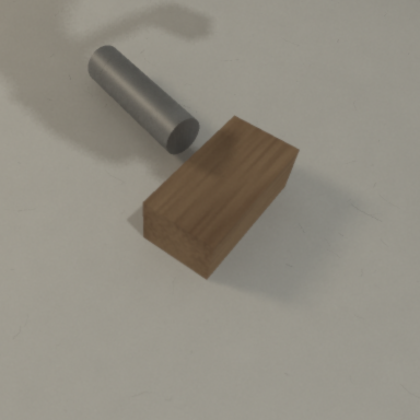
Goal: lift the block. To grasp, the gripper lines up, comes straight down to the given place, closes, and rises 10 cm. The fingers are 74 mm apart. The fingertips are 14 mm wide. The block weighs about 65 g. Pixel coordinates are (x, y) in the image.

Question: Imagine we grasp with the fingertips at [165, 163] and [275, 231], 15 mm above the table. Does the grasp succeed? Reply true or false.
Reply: true
